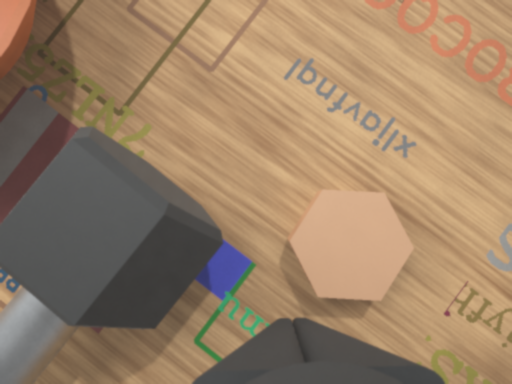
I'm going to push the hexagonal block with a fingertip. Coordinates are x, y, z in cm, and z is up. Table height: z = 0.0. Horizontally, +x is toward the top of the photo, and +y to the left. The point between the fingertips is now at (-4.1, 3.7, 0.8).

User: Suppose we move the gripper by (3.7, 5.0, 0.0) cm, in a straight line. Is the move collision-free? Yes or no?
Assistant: No
